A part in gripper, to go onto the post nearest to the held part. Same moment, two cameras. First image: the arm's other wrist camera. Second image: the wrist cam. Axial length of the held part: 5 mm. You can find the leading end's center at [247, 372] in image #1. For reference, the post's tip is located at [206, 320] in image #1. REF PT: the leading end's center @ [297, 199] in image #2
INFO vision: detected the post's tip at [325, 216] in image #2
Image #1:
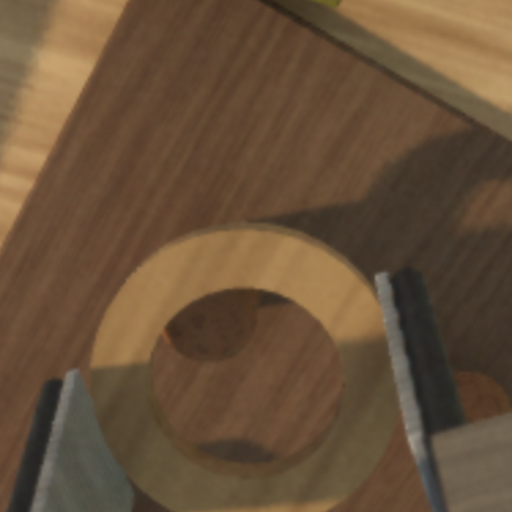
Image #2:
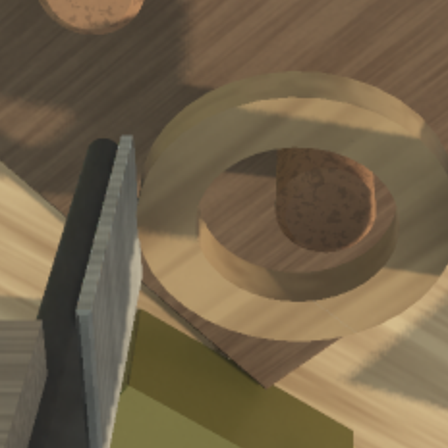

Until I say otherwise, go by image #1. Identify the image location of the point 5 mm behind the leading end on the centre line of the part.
[245, 384]
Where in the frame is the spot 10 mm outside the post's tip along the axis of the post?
[202, 349]
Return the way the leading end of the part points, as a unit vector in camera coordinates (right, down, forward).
[0.06, -0.27, 0.96]
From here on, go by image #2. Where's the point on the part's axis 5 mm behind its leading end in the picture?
[297, 226]
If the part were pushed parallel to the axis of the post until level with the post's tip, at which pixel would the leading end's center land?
[297, 174]
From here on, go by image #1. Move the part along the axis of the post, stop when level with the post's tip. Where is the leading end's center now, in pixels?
[249, 355]
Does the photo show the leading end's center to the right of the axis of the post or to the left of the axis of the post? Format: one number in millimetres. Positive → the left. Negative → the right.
-5.8
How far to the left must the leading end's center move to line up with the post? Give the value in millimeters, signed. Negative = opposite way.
5.8
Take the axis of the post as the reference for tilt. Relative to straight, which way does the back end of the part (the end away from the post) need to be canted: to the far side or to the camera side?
Far side
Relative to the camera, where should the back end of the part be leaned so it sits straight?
Away from the camera
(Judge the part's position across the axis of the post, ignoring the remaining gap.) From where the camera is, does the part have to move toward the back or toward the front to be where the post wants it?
front
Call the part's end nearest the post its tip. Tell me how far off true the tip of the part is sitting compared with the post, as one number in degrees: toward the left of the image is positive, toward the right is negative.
-3°
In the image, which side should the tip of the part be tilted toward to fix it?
Left
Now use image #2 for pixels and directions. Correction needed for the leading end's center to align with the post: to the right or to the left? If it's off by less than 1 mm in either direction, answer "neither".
right
